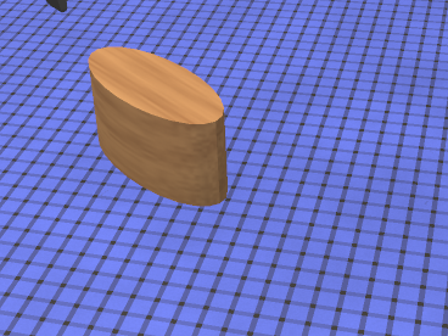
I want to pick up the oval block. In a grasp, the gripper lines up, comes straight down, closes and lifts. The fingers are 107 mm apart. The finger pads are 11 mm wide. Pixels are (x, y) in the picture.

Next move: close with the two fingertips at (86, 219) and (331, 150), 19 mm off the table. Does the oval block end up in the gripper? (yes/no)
no
